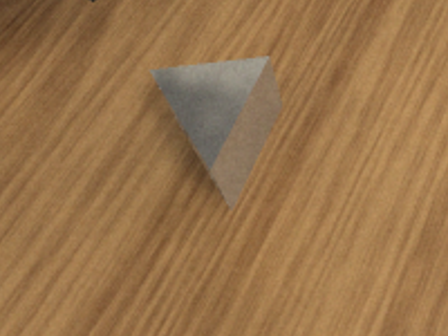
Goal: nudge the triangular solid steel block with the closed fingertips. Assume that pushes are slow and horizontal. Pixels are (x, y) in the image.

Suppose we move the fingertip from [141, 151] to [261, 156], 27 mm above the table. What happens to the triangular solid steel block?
It slides, and turns counterclockwise by about 45° (seen from above).
